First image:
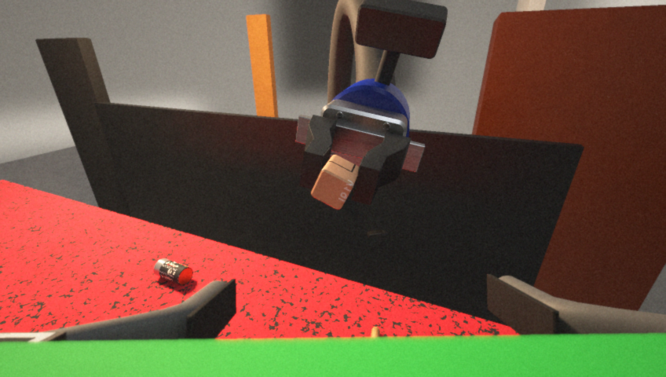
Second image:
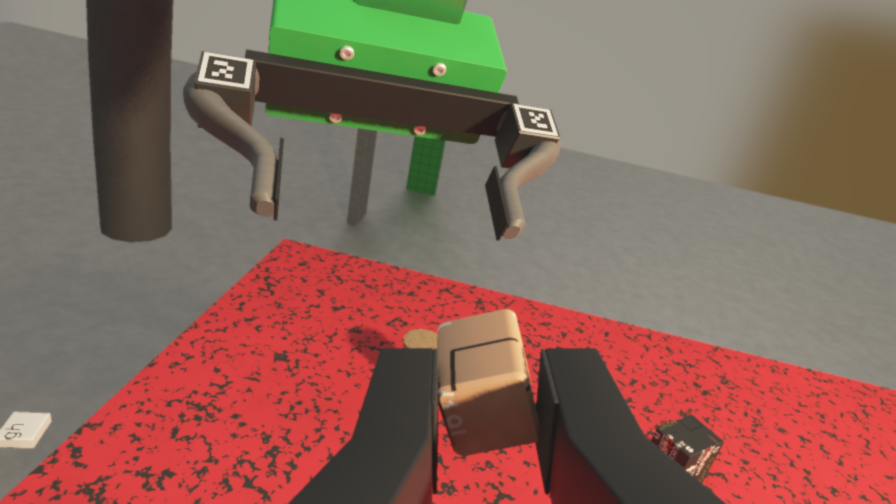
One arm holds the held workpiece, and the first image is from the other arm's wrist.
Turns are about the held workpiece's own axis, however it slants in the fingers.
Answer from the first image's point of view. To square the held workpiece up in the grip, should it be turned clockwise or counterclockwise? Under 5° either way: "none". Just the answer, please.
Counterclockwise
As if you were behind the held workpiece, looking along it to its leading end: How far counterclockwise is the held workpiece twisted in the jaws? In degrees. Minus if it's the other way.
+14
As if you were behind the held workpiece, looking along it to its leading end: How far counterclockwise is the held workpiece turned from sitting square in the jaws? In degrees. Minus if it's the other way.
+14
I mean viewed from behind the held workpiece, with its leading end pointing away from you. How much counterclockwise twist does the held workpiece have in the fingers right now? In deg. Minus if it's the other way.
+14
